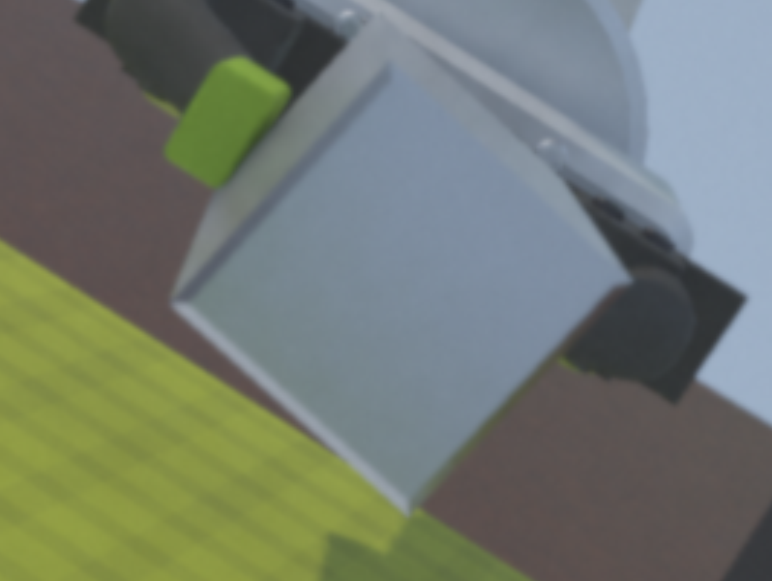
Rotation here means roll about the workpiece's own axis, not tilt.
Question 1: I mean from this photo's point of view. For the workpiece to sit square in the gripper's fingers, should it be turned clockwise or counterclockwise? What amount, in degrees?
10 deg counterclockwise
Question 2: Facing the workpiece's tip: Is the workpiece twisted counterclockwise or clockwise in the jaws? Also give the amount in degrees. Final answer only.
10 deg clockwise
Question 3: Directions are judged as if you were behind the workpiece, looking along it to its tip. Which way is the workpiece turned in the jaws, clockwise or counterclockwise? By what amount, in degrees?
10 deg counterclockwise
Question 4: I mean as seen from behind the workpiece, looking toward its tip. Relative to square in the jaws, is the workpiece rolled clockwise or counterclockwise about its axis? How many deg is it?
10 deg counterclockwise
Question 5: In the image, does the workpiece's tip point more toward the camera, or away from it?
Toward
